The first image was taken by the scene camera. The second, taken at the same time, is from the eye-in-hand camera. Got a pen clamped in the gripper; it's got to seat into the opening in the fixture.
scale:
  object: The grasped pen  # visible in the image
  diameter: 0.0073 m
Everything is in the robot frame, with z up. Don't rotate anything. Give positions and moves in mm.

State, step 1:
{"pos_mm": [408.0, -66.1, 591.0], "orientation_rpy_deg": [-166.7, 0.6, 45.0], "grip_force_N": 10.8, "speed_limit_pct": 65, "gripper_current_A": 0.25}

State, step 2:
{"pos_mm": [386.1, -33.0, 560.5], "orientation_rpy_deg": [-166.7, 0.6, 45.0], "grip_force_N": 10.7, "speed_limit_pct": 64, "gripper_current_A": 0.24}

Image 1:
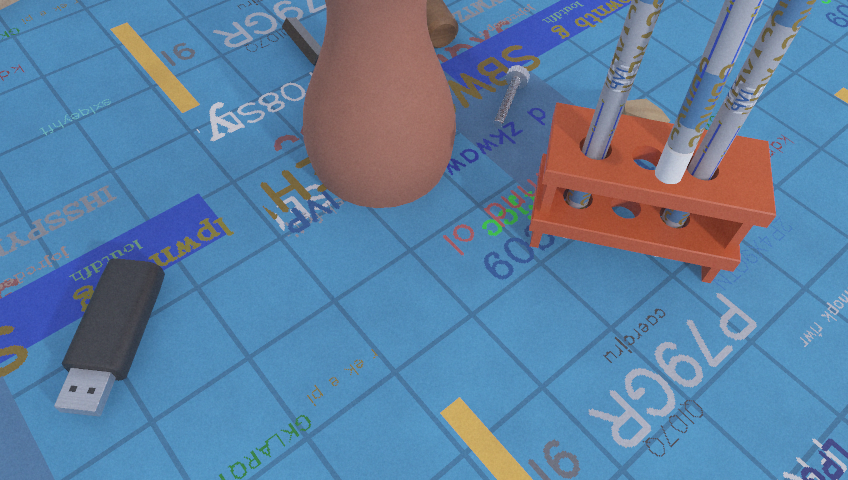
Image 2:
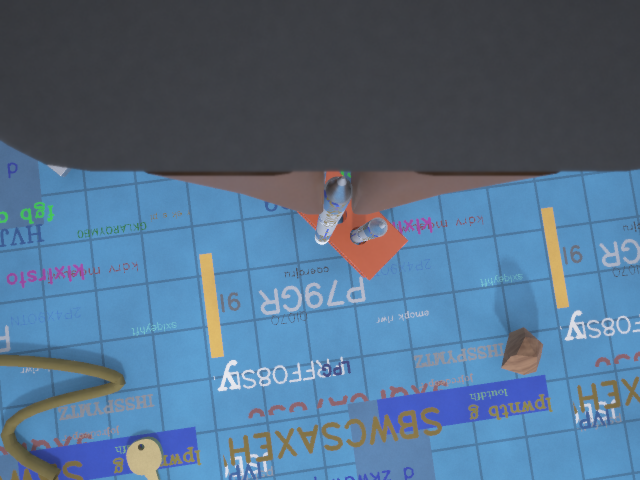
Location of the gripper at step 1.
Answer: [408.0, -66.1, 591.0]

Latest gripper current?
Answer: 0.24 A

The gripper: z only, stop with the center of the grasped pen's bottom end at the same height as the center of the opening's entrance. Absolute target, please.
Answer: [386.1, -33.0, 551.3]
